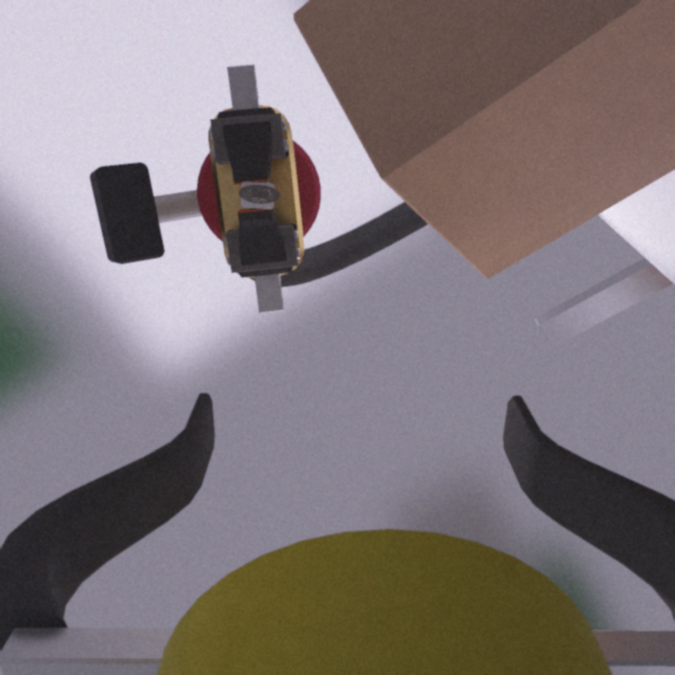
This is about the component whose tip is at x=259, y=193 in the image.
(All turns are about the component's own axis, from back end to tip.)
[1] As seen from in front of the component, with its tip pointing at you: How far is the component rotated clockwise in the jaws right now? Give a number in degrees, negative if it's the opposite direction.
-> 9
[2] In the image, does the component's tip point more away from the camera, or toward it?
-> Toward
